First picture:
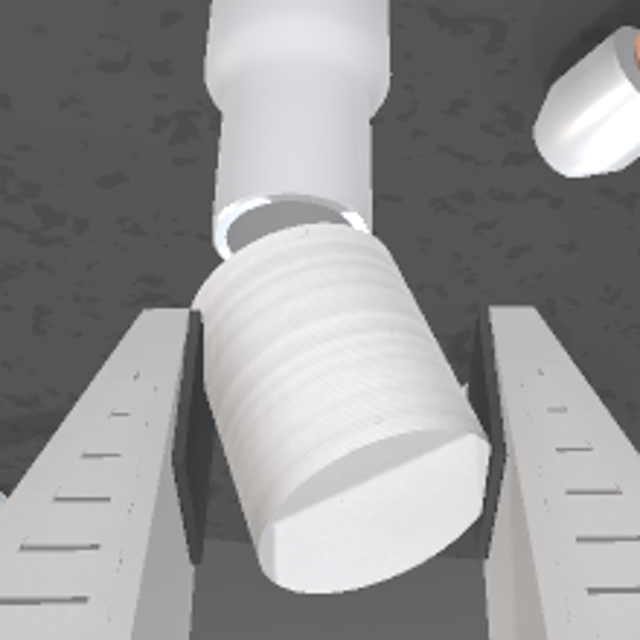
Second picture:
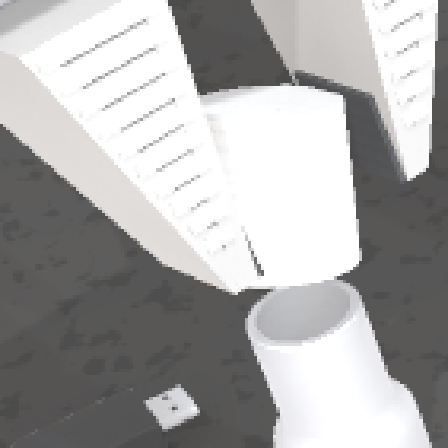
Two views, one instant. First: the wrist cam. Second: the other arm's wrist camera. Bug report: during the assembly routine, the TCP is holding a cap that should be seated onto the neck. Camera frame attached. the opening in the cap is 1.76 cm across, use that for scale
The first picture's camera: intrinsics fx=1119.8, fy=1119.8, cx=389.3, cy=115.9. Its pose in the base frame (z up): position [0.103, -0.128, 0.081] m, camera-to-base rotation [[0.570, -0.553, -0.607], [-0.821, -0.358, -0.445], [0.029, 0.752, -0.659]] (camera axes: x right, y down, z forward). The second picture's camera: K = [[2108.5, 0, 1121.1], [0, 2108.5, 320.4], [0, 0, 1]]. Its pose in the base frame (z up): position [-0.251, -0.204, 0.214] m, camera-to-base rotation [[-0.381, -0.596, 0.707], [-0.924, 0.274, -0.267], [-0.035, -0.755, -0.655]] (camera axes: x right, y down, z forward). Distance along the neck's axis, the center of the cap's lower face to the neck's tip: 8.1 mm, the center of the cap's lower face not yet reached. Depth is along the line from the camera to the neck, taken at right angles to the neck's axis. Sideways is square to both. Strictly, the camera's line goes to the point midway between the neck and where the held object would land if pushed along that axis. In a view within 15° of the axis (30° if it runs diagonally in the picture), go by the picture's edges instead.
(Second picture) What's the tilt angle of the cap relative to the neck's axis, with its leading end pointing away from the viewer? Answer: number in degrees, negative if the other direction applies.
-18

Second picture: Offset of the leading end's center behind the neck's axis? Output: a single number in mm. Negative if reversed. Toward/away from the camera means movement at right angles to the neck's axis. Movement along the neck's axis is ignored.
1.1

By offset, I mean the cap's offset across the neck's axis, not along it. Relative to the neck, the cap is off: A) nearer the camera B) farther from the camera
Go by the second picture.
B

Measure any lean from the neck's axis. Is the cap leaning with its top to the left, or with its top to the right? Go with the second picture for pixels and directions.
Top to the right

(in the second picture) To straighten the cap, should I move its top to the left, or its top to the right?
Top to the left

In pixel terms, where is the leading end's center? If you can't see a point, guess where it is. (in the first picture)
[293, 302]

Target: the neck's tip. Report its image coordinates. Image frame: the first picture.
[292, 240]

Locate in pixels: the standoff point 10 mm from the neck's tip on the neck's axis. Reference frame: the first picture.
[289, 324]

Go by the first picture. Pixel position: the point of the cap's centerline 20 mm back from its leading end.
[363, 468]

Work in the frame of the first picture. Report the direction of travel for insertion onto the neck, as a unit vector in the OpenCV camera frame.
[-0.03, -0.75, 0.66]

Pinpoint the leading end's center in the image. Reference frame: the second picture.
[284, 265]

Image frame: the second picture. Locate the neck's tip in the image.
[303, 311]

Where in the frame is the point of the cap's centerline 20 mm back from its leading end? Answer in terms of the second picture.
[268, 133]

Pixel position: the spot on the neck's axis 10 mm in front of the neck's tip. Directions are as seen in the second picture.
[283, 259]

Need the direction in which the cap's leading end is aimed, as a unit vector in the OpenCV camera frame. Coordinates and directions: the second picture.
[-0.02, 0.94, 0.34]

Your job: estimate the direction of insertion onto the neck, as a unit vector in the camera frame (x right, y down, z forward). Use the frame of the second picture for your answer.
[0.03, 0.76, 0.65]

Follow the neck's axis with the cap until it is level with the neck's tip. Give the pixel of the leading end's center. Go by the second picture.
[300, 307]

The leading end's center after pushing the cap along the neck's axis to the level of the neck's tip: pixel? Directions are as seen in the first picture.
[296, 234]
